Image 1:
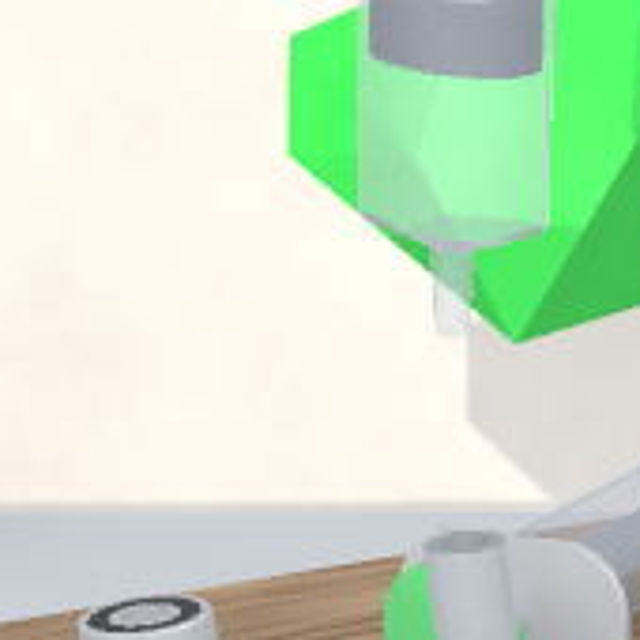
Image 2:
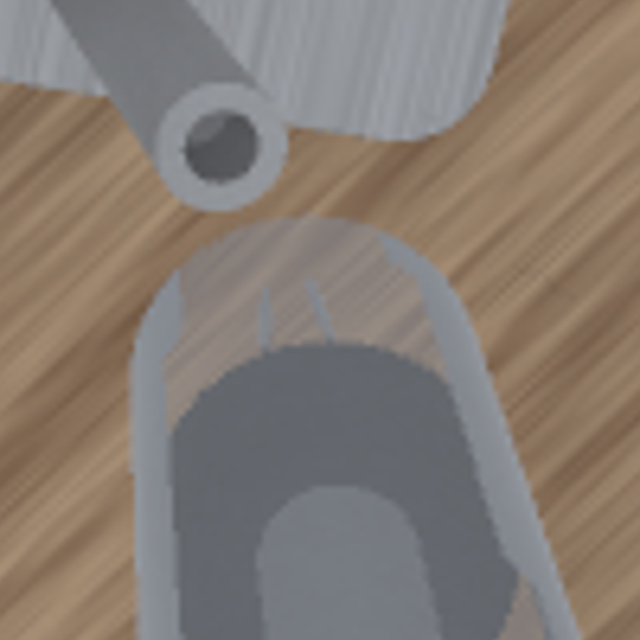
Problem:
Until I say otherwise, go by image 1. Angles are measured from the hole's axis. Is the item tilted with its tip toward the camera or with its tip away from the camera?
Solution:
It's tilted 4° with its tip away from the camera.

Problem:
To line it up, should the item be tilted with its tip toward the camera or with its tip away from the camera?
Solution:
Tilt it 4° with its tip toward the camera.

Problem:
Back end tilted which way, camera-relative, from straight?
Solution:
Toward the camera.

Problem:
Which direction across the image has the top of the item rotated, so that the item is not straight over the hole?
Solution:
Right

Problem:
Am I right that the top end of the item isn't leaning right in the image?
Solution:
No

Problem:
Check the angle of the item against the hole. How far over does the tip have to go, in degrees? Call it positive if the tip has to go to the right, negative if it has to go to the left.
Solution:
+9°

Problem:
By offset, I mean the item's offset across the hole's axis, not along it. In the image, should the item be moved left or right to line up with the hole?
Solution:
Left

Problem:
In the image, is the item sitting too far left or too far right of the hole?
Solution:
Right

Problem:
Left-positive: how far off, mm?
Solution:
-1.8 mm

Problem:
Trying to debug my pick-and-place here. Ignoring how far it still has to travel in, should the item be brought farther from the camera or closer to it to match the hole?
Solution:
Closer
